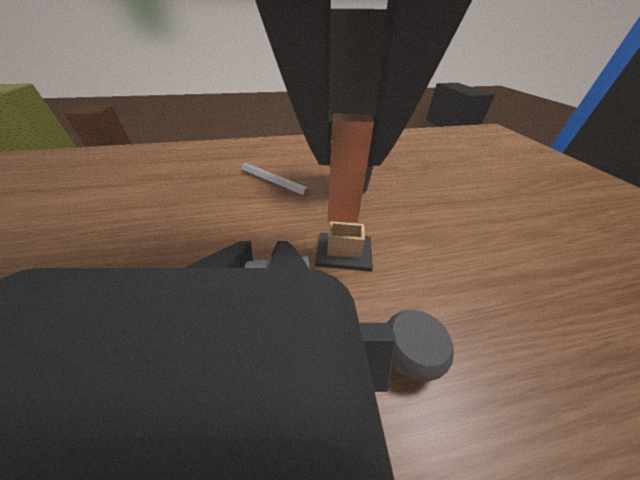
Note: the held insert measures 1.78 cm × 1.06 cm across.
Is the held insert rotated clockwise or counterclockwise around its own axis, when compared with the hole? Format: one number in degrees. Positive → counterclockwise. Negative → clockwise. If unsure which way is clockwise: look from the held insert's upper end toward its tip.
2
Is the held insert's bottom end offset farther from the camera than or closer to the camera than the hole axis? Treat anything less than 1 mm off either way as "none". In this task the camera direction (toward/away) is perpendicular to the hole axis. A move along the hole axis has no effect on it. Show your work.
Tip at [342, 216], hole at [346, 229]
Gap along the axis ≈ 10.2 mm
Pushed straight in, it lands at [341, 229]
Its miss has a component of 0.0 px farther from the camera
Scale that way ≈ 1.02 px/mm
Offset = 0.0 / 1.02 = 0.0 mm
Answer: none
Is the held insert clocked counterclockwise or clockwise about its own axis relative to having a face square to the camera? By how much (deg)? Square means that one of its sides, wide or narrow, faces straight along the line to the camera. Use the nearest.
counterclockwise, 4°
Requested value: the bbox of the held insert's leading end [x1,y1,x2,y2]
[327, 210, 357, 222]
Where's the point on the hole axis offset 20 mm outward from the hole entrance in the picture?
[350, 203]
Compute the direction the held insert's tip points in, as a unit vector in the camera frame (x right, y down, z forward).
[-0.02, 0.73, 0.69]
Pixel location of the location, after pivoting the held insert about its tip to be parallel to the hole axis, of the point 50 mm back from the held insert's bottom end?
[351, 130]
